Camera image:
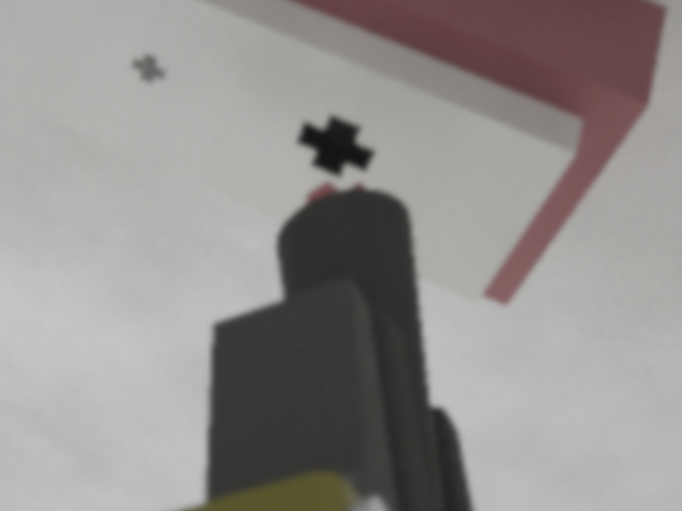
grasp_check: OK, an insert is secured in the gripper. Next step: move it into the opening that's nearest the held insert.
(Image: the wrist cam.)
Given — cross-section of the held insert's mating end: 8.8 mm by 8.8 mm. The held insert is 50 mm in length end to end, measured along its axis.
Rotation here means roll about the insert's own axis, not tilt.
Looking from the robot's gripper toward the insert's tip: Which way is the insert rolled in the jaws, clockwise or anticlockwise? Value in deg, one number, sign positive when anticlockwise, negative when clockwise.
14

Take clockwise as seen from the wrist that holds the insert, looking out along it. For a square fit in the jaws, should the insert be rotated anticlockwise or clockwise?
Clockwise

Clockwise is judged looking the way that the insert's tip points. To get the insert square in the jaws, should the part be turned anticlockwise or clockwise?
Clockwise
